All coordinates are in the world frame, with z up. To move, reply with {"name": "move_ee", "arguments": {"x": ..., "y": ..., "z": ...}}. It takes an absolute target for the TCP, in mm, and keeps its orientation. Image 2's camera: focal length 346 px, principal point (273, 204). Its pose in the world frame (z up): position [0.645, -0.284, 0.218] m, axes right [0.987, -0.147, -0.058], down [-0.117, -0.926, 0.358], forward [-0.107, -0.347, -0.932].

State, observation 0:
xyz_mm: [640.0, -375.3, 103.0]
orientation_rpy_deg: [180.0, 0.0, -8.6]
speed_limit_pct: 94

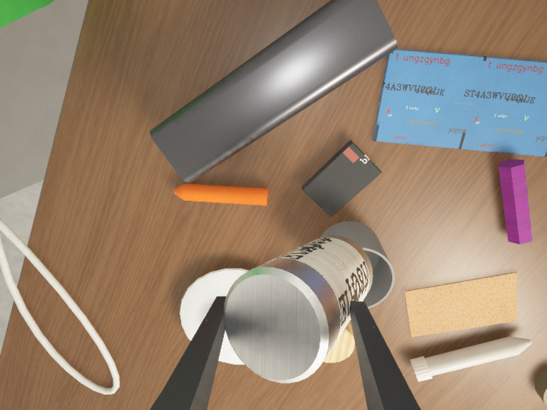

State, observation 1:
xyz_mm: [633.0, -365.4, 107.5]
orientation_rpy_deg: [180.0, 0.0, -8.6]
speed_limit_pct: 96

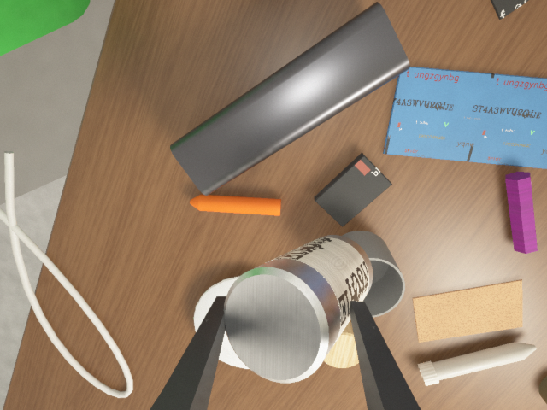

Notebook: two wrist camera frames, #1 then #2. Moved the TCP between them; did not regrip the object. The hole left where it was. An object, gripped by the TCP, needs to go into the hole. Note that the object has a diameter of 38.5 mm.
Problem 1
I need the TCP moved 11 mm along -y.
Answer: {"name": "move_ee", "arguments": {"x": 633.0, "y": -376.4, "z": 107.5}}

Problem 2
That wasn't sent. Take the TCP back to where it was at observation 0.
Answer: {"name": "move_ee", "arguments": {"x": 640.0, "y": -375.3, "z": 103.0}}
